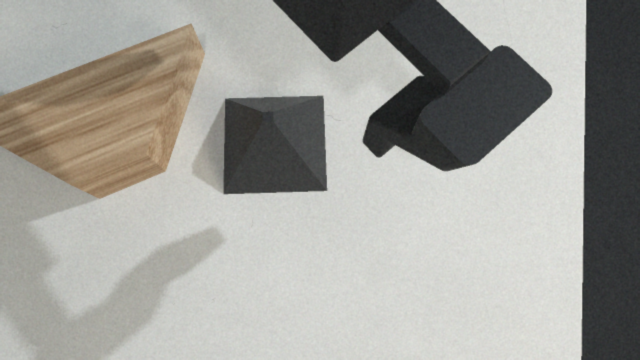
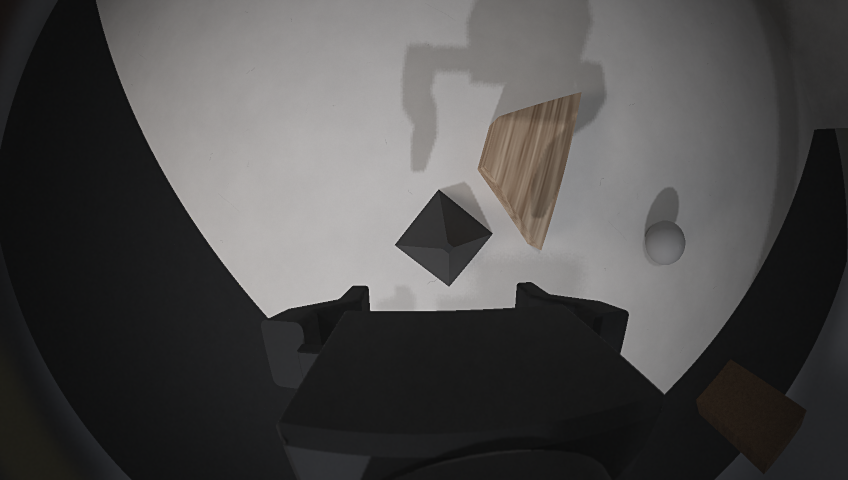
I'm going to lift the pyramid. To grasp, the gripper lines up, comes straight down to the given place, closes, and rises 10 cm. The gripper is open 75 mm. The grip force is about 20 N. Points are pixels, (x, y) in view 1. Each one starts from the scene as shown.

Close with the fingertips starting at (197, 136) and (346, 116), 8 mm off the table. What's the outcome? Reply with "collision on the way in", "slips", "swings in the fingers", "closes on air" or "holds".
collision on the way in

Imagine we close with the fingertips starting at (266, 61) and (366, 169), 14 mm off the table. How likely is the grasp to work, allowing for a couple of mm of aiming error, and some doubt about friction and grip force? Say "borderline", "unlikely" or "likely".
unlikely
